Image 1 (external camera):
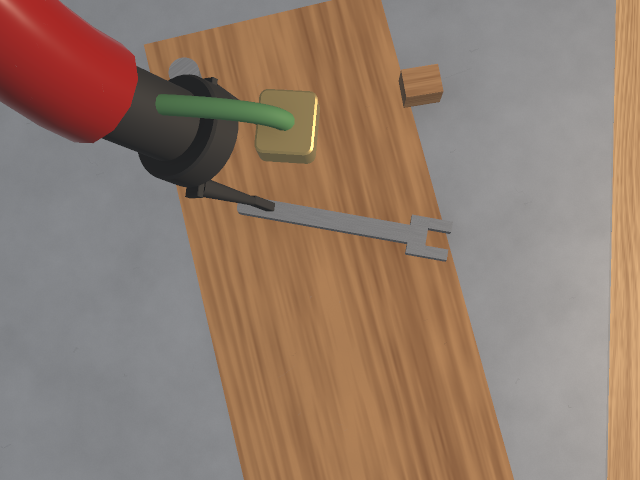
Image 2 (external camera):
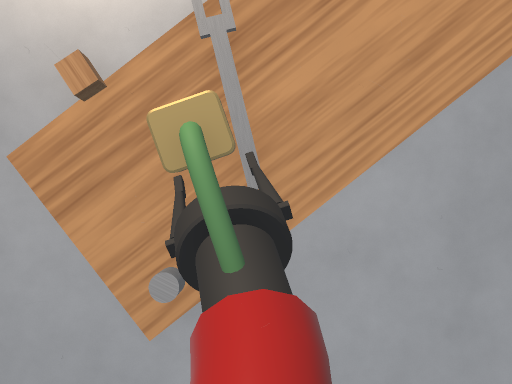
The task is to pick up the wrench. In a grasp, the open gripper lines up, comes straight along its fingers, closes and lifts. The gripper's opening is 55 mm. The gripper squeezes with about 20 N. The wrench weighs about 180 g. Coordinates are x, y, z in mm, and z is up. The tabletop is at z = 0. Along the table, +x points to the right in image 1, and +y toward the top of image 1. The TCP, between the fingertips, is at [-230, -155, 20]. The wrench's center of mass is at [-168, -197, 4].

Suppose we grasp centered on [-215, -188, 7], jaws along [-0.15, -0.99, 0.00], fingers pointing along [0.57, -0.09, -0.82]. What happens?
It's held firmly, and lifts cleanly.
